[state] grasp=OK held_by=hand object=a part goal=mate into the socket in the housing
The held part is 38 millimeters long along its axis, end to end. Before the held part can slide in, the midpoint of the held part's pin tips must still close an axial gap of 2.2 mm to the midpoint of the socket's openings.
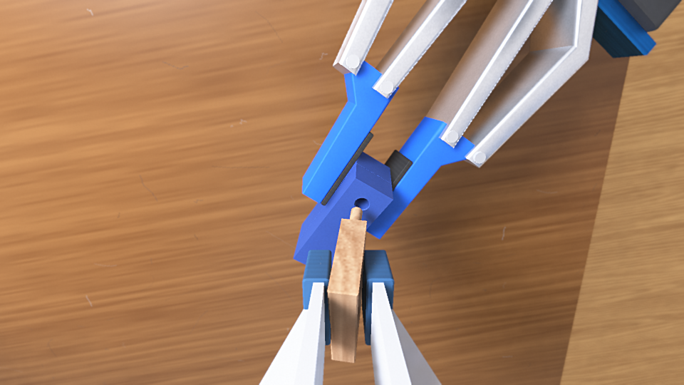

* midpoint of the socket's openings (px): [339, 231]
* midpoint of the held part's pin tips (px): [356, 240]
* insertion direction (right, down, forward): [0.07, -0.57, 0.82]
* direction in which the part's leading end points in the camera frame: [0.14, -0.65, 0.75]
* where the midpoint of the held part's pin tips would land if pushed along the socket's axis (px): [356, 236]
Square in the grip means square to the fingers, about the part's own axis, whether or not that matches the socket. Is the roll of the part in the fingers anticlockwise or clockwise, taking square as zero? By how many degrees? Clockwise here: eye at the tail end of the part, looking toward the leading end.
0°
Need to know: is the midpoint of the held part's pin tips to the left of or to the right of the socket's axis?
right
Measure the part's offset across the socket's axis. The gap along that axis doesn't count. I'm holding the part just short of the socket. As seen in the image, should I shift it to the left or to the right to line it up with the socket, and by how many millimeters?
To the left, 7.0 mm
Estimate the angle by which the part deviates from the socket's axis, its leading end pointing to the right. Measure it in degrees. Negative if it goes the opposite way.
+4
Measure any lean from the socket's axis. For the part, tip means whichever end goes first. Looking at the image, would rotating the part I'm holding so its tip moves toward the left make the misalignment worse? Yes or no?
No
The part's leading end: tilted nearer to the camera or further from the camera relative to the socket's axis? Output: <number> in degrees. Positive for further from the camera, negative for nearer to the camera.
-7
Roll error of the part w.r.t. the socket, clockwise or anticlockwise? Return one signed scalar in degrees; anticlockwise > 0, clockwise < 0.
+32
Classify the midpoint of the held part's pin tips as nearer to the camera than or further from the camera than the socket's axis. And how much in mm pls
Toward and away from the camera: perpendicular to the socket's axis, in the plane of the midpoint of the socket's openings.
further, 1.9 mm
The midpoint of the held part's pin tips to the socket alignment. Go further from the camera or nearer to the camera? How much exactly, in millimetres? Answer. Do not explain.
nearer, 1.9 mm
